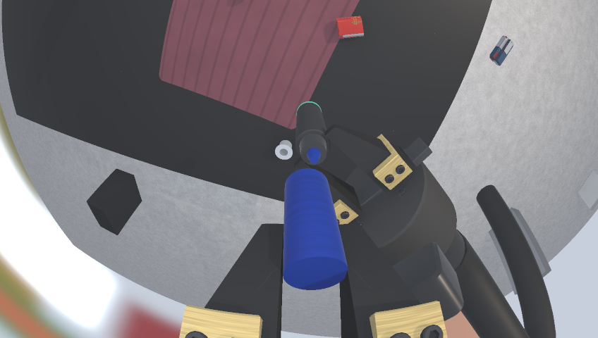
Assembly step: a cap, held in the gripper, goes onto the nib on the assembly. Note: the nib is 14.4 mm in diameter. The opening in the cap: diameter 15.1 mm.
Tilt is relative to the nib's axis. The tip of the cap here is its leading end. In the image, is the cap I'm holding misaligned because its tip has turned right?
No
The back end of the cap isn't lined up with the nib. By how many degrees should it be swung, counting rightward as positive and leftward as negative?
-2°
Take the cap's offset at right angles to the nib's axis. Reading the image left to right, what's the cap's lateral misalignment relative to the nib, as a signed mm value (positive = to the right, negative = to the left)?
-4.1 mm
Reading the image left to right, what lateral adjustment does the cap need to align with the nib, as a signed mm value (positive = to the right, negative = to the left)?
+4.1 mm
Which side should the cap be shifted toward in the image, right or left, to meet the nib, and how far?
Right, 4.1 mm
